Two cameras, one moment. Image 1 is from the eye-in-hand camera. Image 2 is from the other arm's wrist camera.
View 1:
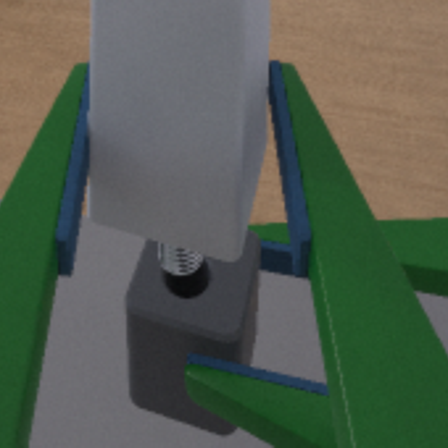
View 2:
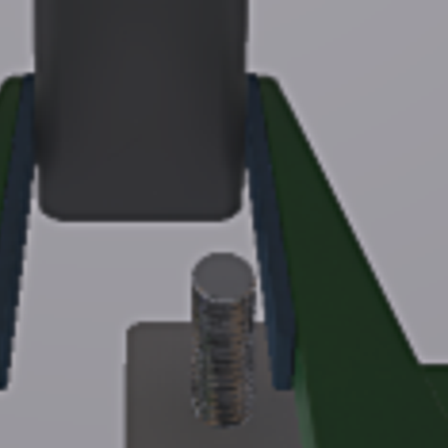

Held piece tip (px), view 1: [180, 254]
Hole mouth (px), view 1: [187, 272]
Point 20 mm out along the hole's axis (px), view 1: [187, 211]
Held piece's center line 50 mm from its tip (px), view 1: [184, 71]
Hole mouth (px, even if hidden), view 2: [153, 149]
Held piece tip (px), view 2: [223, 274]
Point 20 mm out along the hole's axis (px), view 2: [153, 263]
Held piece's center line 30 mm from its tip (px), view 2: [221, 437]
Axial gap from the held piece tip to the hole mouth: 20.5 mm
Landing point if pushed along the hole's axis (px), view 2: [226, 156]
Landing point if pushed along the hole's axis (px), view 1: [180, 318]
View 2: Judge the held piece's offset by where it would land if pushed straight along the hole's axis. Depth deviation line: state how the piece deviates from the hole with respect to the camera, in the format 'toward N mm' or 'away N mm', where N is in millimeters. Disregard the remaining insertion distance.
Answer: toward 1.0 mm
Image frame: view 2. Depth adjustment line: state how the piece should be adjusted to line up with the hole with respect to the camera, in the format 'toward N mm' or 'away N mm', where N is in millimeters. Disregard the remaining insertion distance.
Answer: away 1.0 mm
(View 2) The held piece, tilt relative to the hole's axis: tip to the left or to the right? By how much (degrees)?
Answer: 0°
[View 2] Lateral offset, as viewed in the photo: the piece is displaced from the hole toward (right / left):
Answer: Right
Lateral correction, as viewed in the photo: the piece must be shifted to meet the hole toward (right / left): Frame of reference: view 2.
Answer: Left
